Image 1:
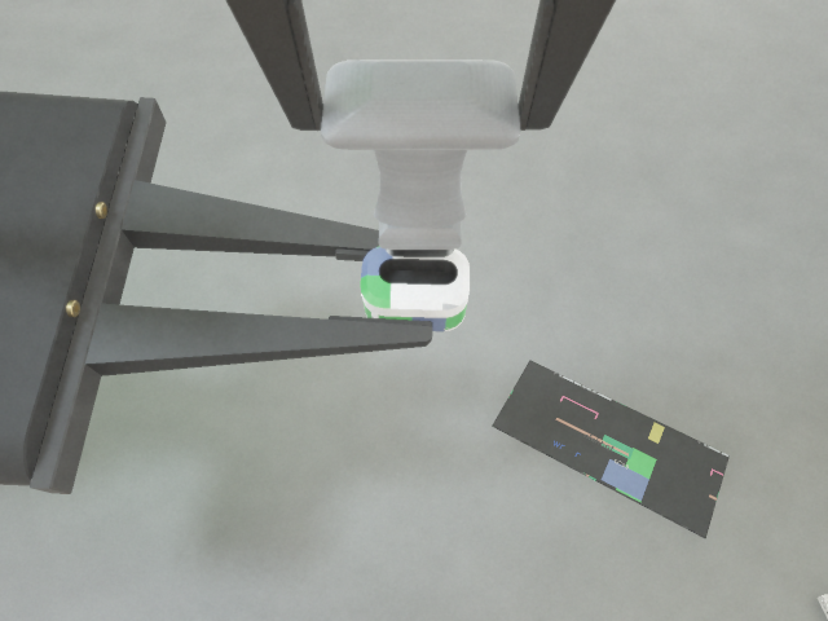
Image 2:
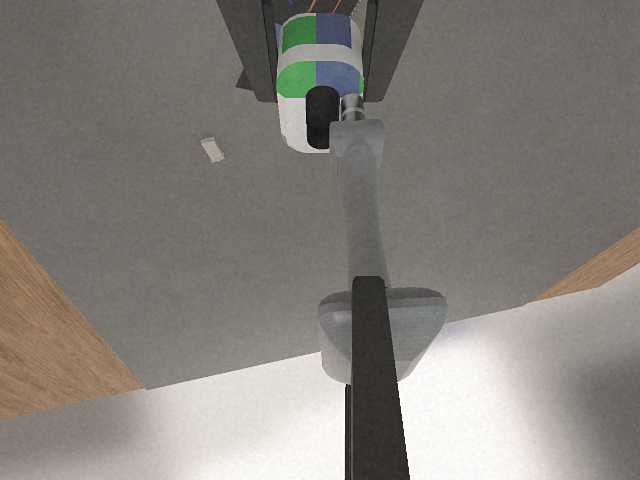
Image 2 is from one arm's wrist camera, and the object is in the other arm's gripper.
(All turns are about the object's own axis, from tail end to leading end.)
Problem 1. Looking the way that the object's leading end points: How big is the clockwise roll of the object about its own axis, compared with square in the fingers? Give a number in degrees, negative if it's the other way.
0
